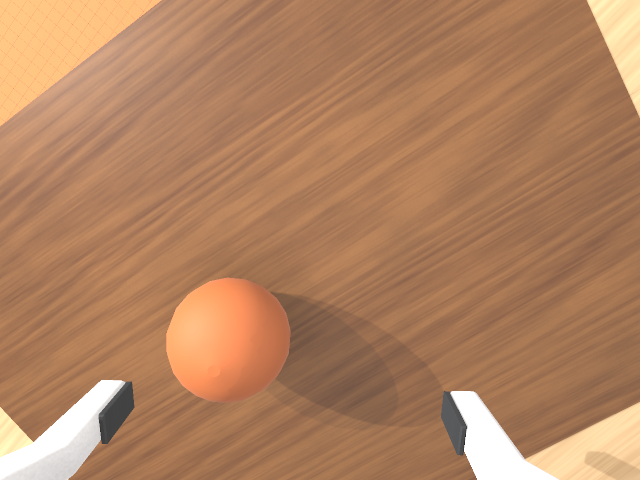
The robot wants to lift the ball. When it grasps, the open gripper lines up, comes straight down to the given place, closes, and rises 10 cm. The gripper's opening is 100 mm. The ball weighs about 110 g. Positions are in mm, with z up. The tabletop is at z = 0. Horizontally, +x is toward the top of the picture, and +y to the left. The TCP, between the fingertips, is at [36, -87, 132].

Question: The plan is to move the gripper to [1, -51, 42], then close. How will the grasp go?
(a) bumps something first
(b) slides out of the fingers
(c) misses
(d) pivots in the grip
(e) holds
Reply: e
